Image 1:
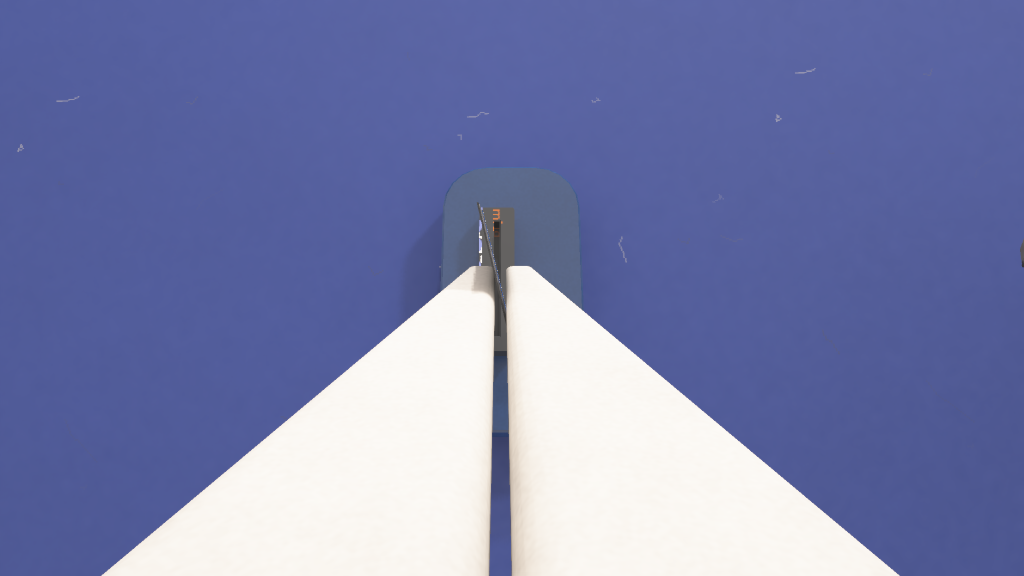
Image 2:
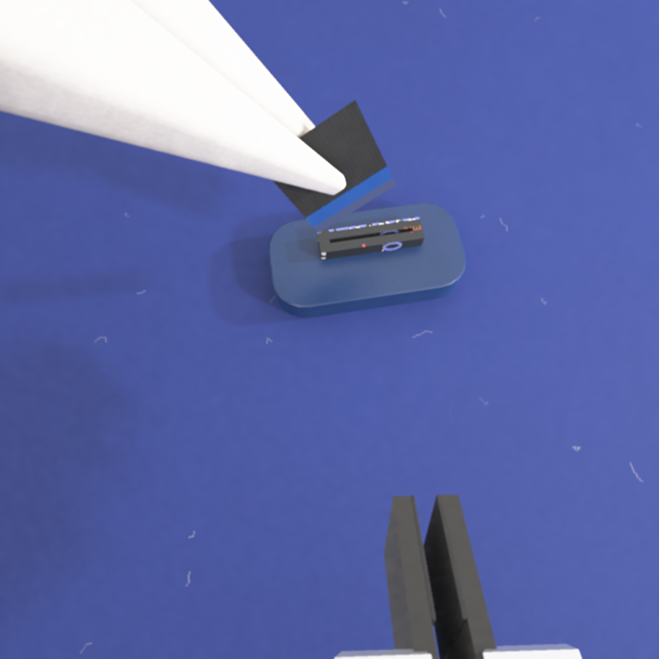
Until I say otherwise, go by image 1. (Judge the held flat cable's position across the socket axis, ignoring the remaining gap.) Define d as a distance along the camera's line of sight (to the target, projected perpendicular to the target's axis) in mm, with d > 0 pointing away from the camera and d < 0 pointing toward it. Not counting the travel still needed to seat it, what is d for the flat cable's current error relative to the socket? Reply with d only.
-6
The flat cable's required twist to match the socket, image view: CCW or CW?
CW
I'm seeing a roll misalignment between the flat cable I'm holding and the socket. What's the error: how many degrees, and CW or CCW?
14° CCW
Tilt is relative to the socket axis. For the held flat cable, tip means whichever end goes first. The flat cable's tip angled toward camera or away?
away
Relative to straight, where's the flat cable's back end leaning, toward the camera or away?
It's leaning toward the camera.
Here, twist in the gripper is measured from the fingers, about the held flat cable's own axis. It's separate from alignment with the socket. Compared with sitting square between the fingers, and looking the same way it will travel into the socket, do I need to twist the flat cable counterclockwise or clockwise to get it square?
clockwise
